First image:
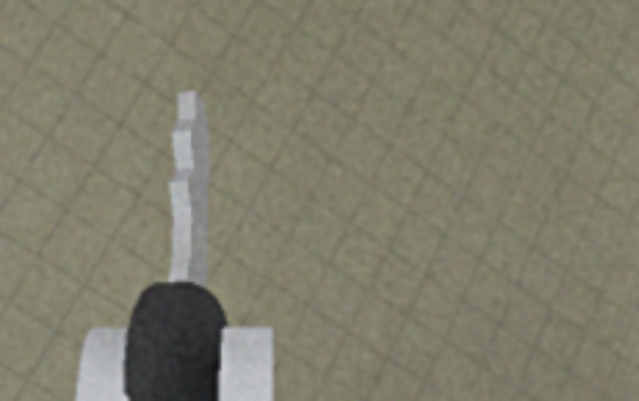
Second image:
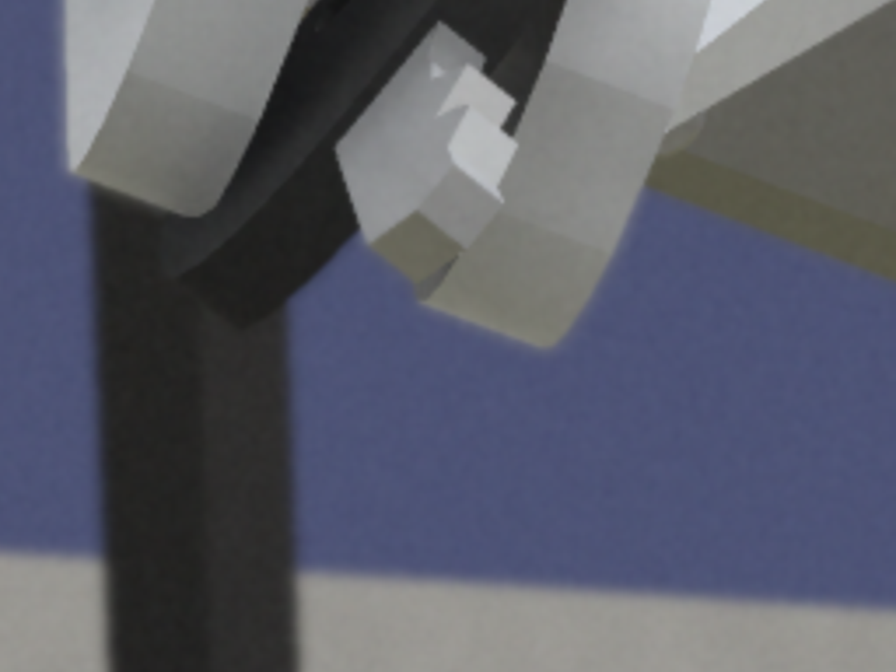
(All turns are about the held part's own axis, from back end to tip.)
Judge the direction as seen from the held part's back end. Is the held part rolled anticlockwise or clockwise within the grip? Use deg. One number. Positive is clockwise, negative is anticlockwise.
-18
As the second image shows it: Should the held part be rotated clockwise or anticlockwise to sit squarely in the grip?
anticlockwise
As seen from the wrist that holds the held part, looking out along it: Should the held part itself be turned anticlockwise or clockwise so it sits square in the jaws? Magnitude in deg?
clockwise, 18°
